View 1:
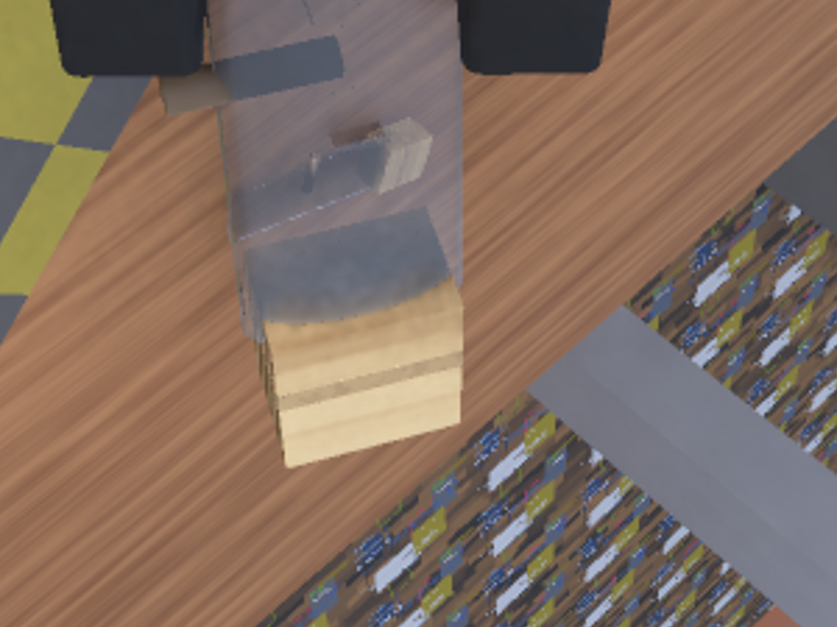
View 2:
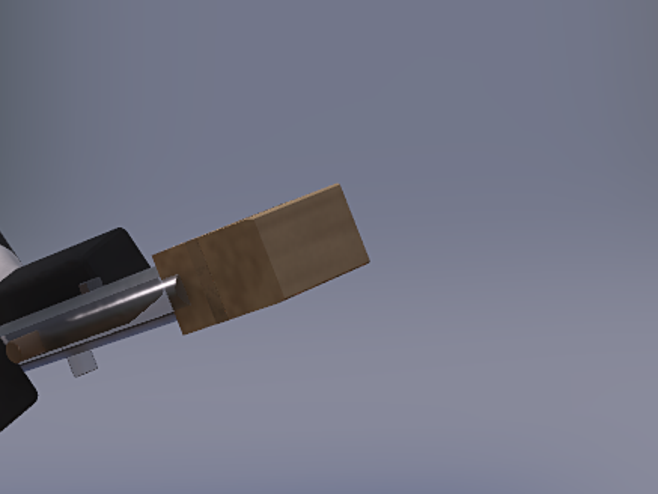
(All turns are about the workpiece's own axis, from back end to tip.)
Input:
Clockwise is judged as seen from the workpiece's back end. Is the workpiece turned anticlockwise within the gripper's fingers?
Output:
Yes
